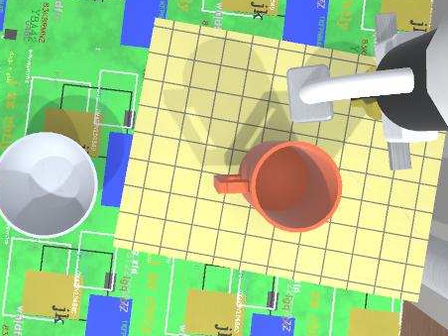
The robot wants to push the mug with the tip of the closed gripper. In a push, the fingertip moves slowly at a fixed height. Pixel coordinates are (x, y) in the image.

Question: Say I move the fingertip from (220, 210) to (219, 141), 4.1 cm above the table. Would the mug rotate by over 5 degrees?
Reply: Yes
